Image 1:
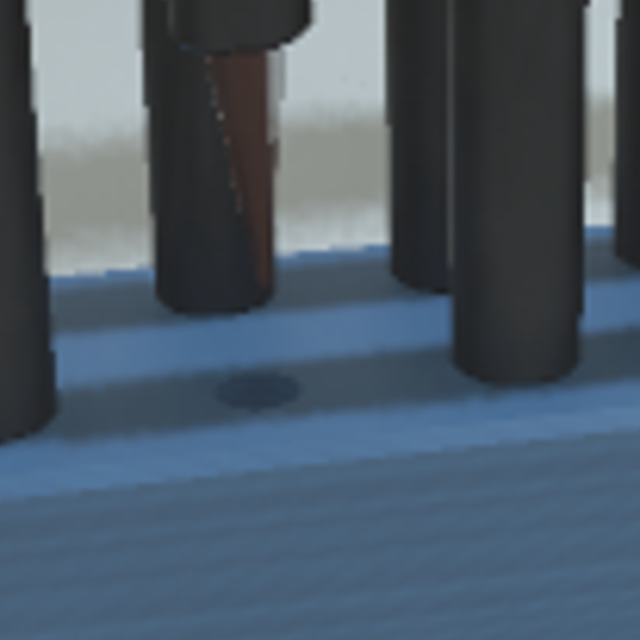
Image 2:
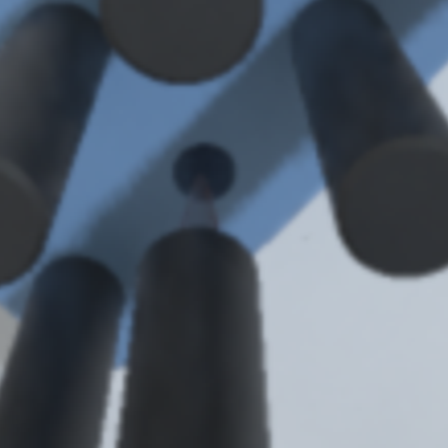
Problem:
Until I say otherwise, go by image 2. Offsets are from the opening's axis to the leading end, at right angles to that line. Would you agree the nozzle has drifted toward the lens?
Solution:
Yes
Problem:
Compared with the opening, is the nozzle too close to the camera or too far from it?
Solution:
Too close
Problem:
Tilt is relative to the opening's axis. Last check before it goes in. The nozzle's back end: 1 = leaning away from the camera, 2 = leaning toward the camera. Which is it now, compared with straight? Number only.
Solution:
1
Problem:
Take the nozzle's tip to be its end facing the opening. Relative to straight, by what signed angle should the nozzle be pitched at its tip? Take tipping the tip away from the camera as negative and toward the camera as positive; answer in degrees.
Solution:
-5°
